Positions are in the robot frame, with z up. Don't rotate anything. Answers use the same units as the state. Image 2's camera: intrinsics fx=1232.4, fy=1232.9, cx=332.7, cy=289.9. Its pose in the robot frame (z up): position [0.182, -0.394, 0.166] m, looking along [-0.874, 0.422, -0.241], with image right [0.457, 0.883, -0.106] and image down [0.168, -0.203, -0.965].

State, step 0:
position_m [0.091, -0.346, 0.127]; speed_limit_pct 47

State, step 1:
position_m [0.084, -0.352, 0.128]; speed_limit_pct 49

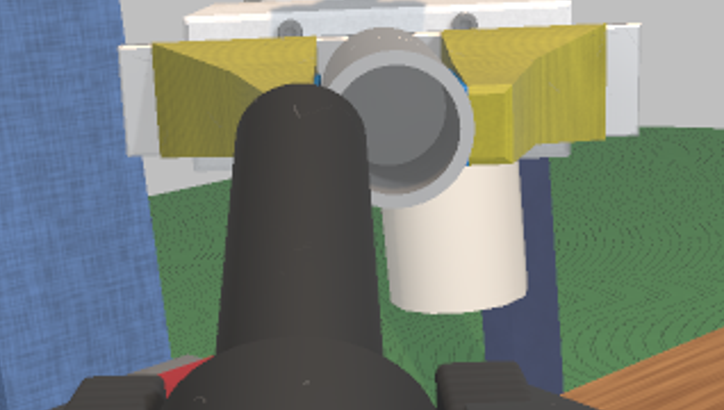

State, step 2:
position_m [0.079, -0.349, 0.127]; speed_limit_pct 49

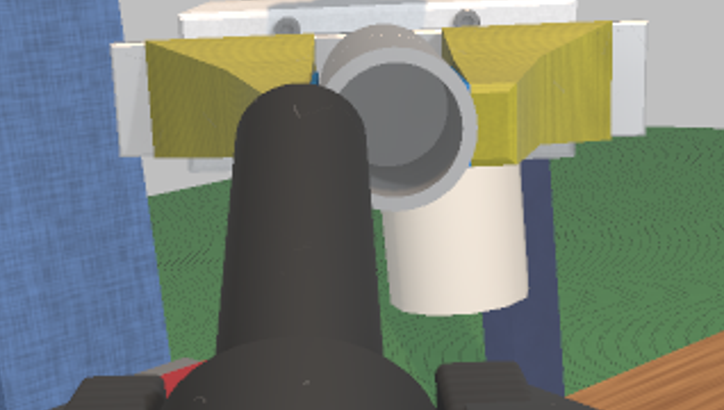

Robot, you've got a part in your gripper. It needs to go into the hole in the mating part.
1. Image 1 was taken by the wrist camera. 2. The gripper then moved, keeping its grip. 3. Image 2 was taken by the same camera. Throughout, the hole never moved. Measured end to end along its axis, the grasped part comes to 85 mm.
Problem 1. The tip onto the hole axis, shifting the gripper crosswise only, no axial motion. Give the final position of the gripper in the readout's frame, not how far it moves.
[0.085, -0.338, 0.126]
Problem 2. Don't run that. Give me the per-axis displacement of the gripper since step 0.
[-0.012, -0.003, 0.000]
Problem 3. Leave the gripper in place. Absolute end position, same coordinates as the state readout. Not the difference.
[0.079, -0.349, 0.127]
